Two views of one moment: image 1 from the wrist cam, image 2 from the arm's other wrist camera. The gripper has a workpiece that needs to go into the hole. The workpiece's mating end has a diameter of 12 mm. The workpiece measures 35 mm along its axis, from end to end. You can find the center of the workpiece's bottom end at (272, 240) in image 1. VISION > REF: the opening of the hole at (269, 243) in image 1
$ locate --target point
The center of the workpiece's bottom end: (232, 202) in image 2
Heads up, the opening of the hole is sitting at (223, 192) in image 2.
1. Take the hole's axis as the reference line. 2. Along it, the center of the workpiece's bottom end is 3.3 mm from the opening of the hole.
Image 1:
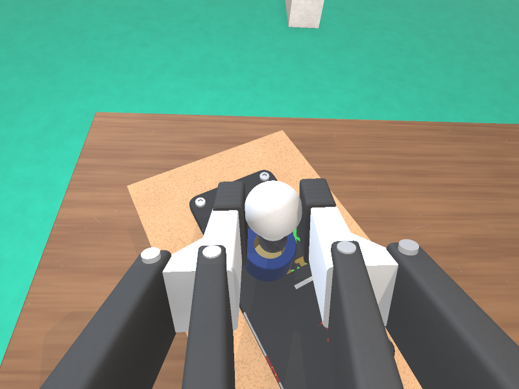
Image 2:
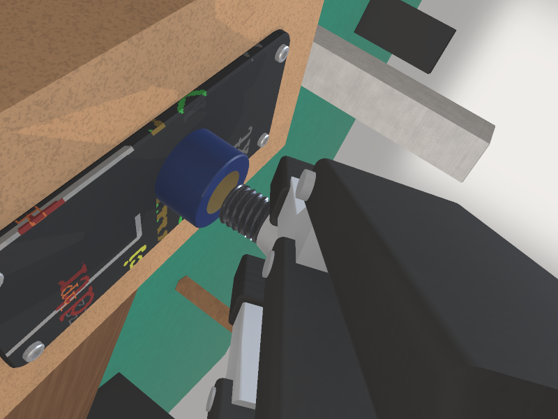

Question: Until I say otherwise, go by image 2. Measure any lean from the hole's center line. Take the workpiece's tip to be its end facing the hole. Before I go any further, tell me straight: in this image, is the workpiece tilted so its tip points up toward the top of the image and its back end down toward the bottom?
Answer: No

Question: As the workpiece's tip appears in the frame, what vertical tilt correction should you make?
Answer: Tip tilted up
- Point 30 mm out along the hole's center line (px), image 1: (276, 205)
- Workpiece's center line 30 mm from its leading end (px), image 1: (273, 202)
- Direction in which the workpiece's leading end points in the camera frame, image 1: [0.03, 0.55, 0.84]
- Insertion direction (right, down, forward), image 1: [-0.05, 0.58, 0.81]
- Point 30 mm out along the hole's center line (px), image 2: (318, 258)
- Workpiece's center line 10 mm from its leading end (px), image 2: (263, 221)
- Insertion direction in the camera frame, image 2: [-0.81, -0.55, 0.22]
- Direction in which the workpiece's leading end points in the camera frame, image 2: [-0.82, -0.49, 0.28]
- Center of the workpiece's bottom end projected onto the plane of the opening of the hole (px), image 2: (222, 195)
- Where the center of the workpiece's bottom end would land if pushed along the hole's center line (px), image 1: (272, 243)
